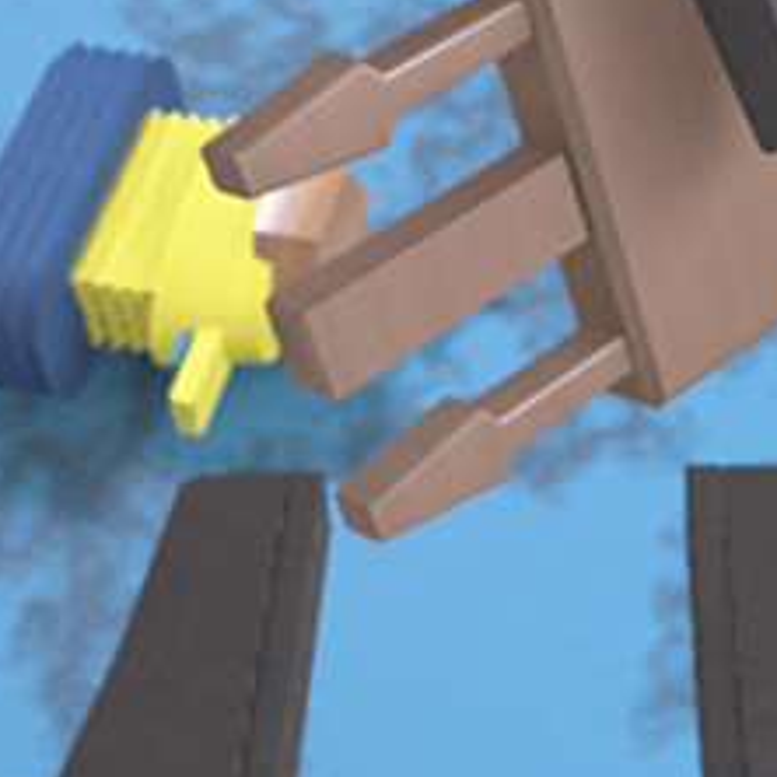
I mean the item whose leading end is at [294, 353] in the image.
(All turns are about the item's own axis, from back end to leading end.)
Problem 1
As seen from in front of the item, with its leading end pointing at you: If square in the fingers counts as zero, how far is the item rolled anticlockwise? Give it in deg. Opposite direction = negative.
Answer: -11

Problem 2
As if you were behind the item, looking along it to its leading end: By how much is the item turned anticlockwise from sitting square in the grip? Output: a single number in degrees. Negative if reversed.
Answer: 11

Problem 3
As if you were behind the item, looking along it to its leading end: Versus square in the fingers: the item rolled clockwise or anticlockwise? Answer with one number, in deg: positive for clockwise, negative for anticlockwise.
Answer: -11

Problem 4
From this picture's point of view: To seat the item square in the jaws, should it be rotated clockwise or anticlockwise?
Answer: Anticlockwise
